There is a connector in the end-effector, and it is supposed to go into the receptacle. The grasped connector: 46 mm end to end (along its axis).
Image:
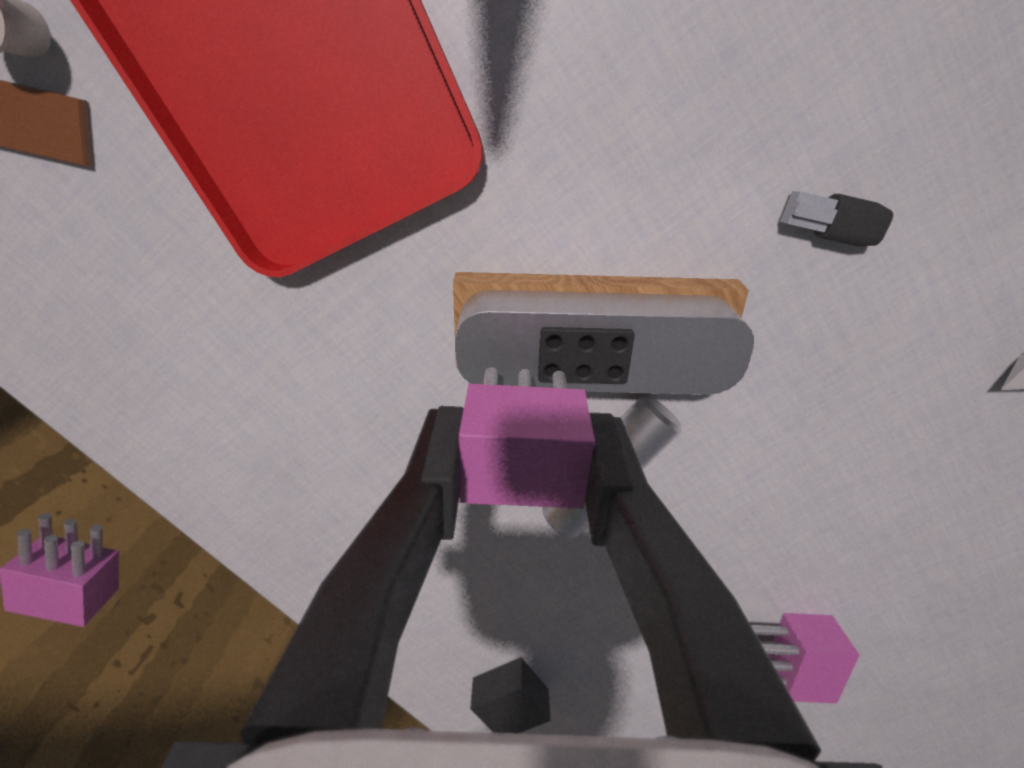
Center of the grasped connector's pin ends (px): [524, 389]
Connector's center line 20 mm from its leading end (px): [524, 421]
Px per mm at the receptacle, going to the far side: 2.4
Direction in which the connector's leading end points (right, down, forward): [0.02, -0.51, 0.86]
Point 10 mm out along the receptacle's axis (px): [588, 371]
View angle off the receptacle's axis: 29 deg
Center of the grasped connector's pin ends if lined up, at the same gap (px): [588, 372]
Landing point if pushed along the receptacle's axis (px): [523, 374]

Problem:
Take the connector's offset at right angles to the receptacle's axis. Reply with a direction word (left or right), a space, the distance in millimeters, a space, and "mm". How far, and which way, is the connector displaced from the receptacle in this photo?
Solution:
left 23.5 mm

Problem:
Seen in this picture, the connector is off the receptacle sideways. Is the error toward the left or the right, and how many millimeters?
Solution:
Toward the left, 23.5 mm

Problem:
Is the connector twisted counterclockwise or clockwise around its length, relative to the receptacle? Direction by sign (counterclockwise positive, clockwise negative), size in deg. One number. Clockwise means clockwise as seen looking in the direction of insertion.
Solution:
-1

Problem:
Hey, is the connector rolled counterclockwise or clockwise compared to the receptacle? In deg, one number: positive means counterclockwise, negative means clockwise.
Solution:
-1

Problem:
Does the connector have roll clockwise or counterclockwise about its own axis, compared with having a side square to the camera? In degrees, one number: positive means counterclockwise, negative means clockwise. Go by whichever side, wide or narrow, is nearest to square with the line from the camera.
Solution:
-3

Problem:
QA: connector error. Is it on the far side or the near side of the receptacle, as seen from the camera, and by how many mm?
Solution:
Far side, 3.8 mm

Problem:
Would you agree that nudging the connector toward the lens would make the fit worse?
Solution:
No

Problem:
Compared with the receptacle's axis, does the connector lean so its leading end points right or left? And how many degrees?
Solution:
1 deg right
